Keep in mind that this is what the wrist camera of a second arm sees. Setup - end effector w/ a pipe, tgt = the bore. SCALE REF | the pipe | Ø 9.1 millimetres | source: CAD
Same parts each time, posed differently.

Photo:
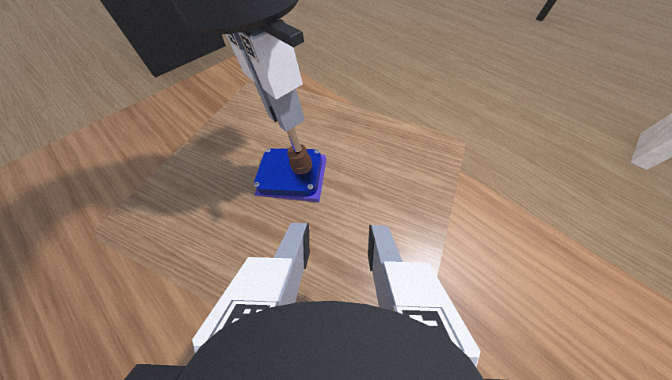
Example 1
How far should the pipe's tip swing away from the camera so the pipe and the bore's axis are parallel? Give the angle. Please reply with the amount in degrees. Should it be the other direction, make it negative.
2
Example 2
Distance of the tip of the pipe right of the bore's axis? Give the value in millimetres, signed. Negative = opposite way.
1.9
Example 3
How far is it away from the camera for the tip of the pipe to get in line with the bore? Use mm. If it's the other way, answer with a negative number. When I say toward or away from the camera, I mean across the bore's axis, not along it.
4.9

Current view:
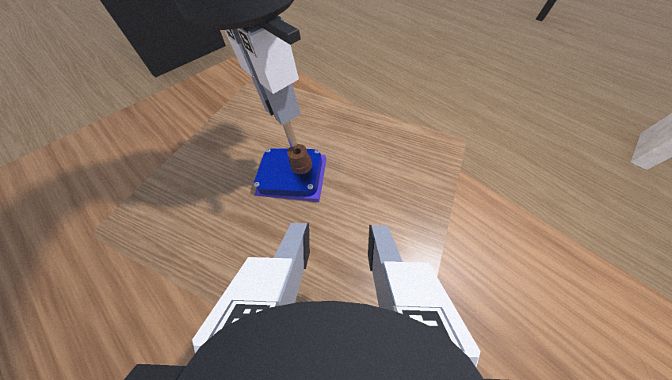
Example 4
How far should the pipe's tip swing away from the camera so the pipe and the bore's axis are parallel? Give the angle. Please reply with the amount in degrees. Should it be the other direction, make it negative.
3
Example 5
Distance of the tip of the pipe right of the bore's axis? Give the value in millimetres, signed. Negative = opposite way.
-0.6
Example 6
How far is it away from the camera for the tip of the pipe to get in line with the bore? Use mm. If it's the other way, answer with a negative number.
-5.0

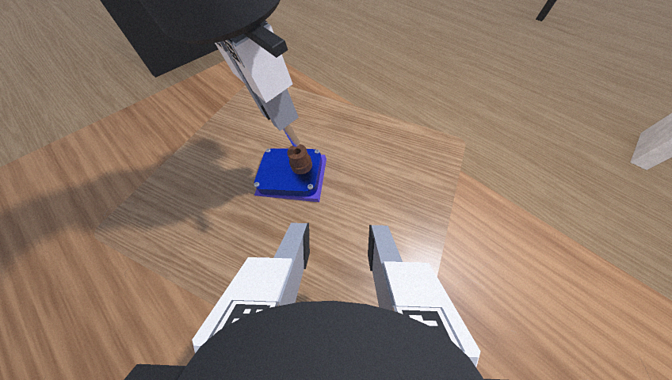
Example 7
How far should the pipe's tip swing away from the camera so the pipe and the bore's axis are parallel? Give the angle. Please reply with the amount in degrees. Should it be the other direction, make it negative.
-3
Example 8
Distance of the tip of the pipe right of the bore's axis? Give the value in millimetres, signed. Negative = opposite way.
2.4
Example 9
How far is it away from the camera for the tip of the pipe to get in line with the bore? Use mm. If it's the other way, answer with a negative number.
1.2

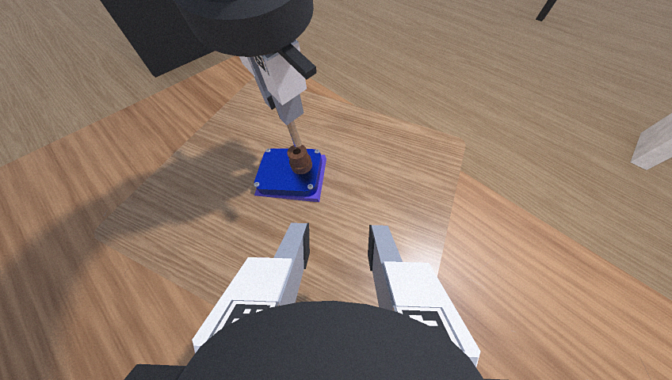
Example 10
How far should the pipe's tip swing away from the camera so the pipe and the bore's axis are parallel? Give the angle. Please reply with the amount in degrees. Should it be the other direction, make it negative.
14
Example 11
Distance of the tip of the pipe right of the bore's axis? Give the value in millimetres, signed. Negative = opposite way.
3.9
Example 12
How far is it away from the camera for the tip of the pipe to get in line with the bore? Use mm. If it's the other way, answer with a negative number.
-1.7

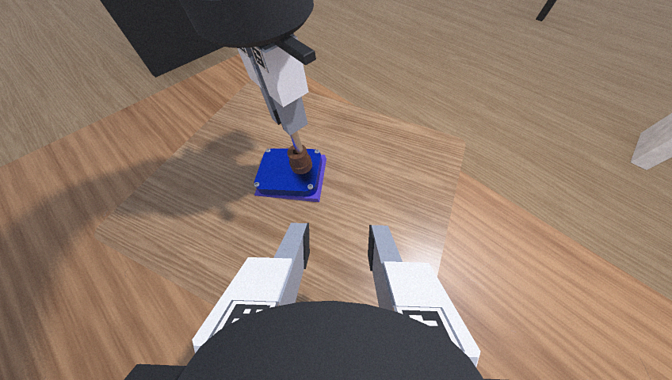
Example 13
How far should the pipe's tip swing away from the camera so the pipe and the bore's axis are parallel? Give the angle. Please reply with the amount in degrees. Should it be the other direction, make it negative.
0
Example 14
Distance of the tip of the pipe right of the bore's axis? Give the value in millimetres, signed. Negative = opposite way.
3.5
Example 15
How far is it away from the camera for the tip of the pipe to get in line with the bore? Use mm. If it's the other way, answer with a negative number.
1.8

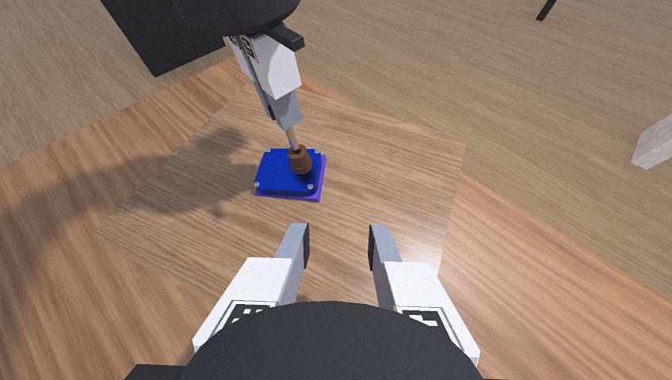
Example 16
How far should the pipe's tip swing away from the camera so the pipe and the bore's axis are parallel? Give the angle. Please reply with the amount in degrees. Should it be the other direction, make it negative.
0
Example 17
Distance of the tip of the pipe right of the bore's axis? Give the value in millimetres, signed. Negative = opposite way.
0.0
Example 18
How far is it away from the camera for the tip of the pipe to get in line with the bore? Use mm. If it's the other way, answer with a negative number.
0.0

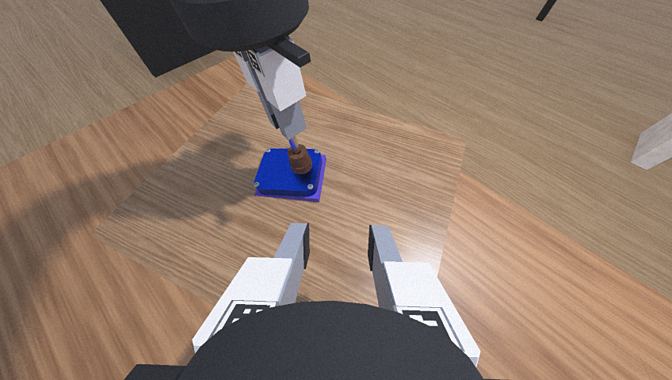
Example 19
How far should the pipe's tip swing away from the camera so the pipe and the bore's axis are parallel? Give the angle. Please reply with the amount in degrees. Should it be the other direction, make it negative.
-8
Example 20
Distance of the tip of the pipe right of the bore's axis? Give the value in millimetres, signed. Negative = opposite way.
0.0
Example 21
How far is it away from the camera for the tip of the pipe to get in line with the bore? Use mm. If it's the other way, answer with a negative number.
0.0

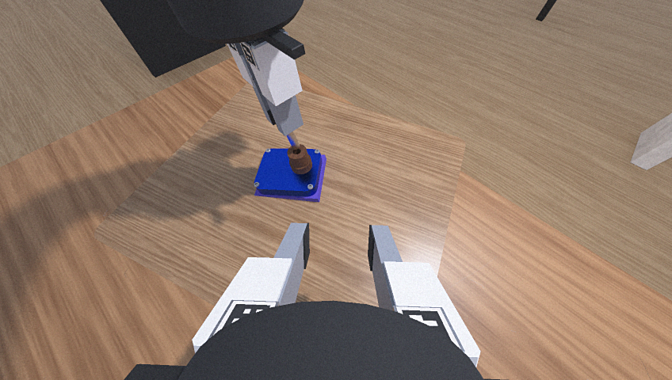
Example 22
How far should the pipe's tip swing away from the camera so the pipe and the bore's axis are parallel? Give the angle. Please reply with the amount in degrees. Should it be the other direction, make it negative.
-8
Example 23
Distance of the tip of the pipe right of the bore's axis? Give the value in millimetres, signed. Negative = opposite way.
1.1
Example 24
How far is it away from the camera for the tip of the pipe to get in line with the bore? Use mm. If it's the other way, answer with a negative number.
-2.0
